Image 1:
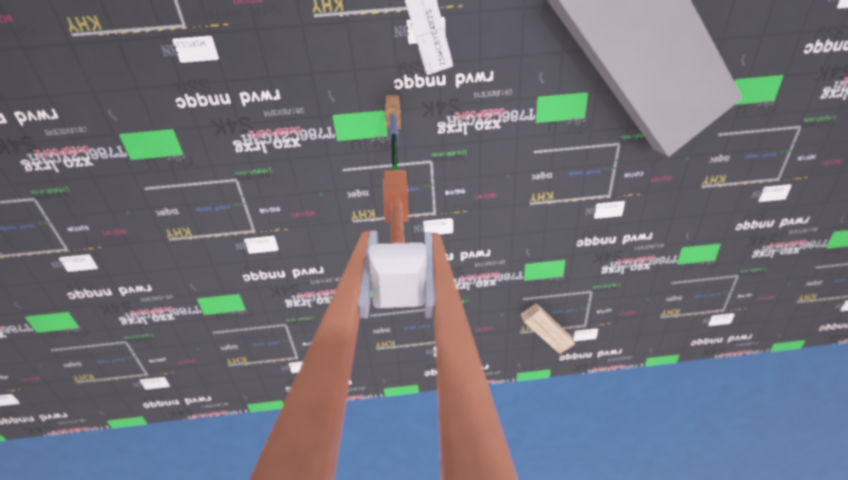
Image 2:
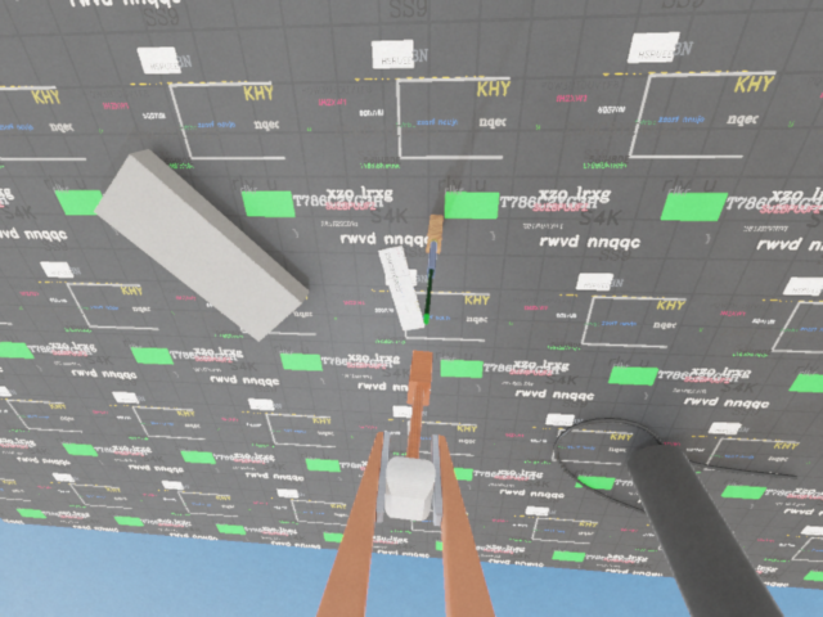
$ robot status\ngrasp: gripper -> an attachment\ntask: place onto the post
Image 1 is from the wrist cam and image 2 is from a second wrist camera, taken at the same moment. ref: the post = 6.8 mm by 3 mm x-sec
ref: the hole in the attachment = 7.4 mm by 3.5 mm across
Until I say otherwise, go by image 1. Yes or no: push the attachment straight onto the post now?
No. Shift the attachment 5.3 mm away from the viewer. Then guide it straight on.
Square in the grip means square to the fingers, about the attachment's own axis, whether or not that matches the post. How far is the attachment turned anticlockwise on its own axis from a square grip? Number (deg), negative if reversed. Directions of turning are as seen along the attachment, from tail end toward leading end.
0
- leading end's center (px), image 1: (395, 184)
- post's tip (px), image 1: (394, 171)
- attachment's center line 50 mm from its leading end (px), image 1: (397, 245)
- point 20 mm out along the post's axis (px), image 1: (395, 187)
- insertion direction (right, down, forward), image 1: [-0.08, -0.50, 0.86]
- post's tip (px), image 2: (426, 319)
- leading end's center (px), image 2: (422, 361)
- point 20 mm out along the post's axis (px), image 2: (424, 341)
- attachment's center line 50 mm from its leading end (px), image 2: (413, 447)
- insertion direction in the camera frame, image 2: [0.09, -0.51, 0.85]
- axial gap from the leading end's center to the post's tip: 29.5 mm
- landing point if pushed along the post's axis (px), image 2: (425, 327)
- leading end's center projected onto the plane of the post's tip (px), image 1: (394, 161)
